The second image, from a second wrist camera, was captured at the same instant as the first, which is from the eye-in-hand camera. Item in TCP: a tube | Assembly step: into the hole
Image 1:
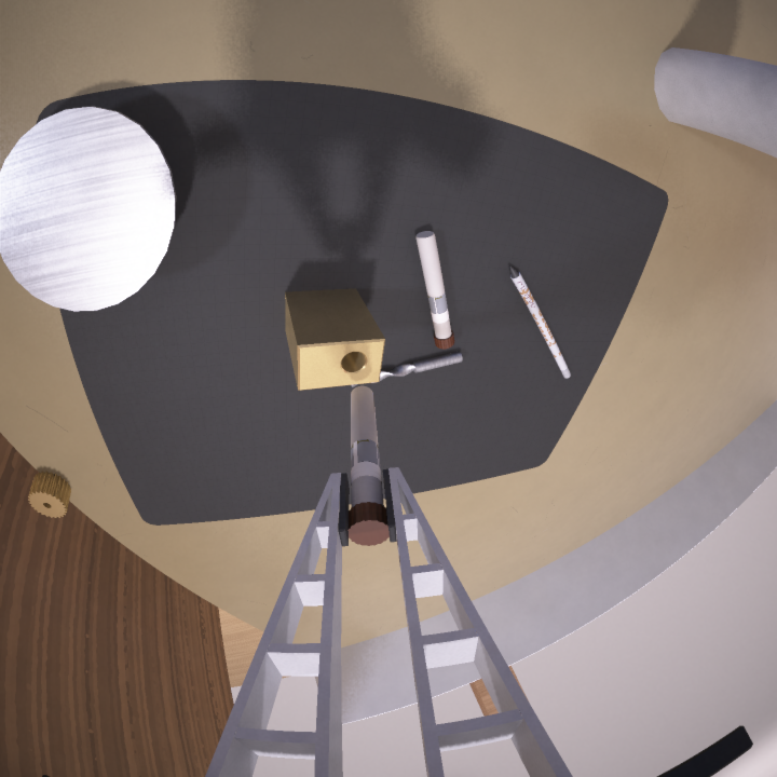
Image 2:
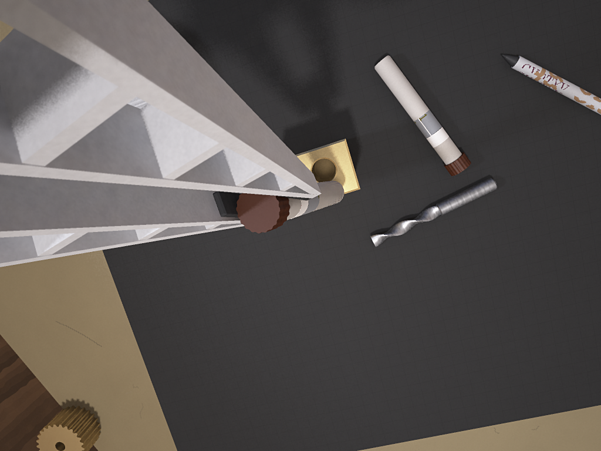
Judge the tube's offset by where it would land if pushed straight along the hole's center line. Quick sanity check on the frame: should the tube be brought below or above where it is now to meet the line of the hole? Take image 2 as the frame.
Above
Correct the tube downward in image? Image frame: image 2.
No
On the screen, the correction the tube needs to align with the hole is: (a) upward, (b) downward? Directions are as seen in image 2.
(a) upward
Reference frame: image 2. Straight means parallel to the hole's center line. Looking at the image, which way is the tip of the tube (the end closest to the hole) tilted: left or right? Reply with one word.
right
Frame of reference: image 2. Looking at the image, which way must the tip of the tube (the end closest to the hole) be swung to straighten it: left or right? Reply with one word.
left
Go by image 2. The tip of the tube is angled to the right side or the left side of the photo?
It is angled to the right side.
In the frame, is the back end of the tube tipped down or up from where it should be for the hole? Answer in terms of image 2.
up
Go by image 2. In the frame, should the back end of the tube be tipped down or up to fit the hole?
down
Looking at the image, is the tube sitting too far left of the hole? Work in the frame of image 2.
No
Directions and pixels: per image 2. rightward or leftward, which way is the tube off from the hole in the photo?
rightward
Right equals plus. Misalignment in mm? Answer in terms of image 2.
4.8 mm
